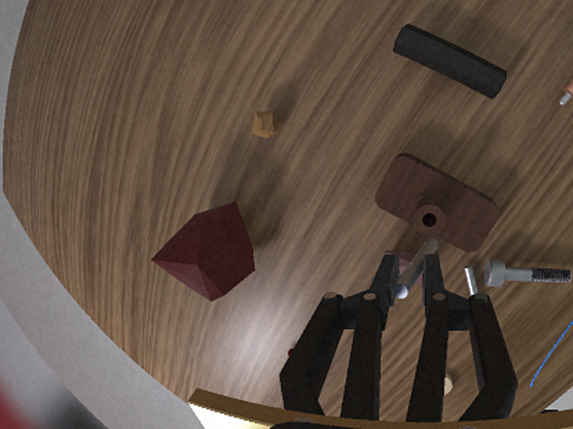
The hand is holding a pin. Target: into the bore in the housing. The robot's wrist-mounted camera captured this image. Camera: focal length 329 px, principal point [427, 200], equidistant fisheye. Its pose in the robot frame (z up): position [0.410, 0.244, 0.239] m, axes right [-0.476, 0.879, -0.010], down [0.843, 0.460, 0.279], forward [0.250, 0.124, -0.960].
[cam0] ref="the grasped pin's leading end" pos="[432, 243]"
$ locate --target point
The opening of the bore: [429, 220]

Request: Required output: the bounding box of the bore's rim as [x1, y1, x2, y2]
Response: [422, 213, 436, 226]

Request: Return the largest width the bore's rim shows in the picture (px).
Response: 14 px

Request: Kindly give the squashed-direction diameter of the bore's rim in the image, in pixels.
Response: 13 px

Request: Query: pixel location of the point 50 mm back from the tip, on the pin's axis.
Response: [402, 286]

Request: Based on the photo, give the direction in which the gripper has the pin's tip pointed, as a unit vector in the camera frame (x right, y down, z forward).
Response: [0.26, -0.25, 0.93]

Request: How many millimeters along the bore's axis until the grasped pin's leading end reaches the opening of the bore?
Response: Can't tell exactly from this far: probably 15 to 37 mm. A closer look would settle it.

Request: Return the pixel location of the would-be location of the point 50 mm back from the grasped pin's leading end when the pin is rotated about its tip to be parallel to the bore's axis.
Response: [432, 290]

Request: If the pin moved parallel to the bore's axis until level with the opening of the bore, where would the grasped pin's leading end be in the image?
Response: [431, 225]

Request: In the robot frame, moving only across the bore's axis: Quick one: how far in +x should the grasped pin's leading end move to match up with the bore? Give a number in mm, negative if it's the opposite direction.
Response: -2.7

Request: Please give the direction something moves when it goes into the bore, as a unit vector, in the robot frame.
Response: [0.00, 0.00, -1.00]

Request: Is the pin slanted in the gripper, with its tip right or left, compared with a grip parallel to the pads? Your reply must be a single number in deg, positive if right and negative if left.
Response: 14.6

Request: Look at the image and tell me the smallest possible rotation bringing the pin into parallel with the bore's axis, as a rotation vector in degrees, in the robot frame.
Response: [-13, -6, 0]

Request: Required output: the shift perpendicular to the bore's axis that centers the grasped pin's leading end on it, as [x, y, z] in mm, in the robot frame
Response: [-2.7, -3.3, 0.0]

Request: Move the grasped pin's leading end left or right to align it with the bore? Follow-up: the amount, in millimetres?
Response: left, 1.6 mm

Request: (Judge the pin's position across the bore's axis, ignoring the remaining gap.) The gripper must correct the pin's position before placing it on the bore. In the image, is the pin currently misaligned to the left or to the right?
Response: To the right

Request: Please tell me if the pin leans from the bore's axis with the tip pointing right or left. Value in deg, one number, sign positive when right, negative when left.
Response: 14.6

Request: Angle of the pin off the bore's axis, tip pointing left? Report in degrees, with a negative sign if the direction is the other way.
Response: -14.6

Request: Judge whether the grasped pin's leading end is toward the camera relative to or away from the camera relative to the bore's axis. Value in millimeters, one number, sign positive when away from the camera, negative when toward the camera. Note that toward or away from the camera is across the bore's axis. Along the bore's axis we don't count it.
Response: 4.0
